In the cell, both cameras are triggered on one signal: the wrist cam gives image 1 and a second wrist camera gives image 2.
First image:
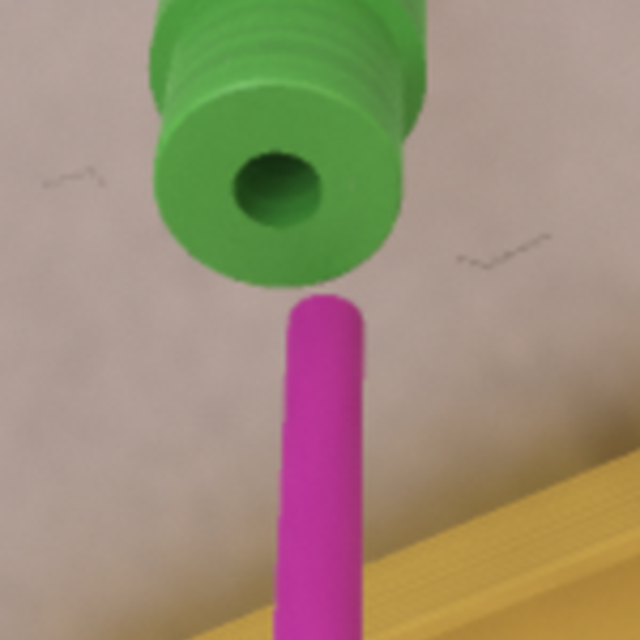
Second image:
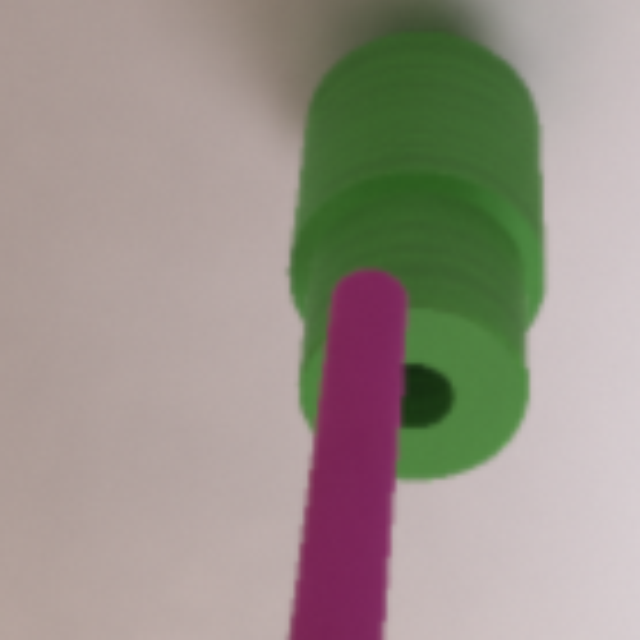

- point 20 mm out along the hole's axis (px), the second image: [407, 553]
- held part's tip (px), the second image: [369, 301]
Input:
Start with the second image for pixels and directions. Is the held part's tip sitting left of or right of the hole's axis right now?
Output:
left
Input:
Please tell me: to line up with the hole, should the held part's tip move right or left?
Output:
right
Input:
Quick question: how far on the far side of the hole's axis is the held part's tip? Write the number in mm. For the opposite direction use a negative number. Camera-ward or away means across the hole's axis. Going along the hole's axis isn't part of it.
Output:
-11.7
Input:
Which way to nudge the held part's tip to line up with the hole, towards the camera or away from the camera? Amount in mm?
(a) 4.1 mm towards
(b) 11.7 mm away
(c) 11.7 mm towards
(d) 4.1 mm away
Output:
b
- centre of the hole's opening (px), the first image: [277, 190]
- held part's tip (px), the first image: [325, 322]
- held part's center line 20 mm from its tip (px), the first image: [321, 495]
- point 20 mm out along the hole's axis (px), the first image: [264, 342]
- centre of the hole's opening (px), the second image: [413, 396]
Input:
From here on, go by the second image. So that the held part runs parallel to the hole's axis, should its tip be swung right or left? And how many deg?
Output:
1° left
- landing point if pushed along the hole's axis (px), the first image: [326, 307]
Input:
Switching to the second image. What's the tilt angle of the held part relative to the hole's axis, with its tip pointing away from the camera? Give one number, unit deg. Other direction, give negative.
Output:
+4
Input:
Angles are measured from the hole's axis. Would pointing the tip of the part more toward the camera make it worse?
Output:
No
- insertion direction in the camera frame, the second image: [0.03, -0.57, 0.82]
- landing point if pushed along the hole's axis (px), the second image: [370, 287]
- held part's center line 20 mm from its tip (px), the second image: [355, 441]
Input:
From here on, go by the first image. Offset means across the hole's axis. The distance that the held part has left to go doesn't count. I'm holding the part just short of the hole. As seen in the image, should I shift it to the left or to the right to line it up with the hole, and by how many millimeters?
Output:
To the left, 4.7 mm
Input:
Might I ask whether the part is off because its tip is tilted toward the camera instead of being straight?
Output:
Yes
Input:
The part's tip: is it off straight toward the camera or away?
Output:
Toward, by 4°.
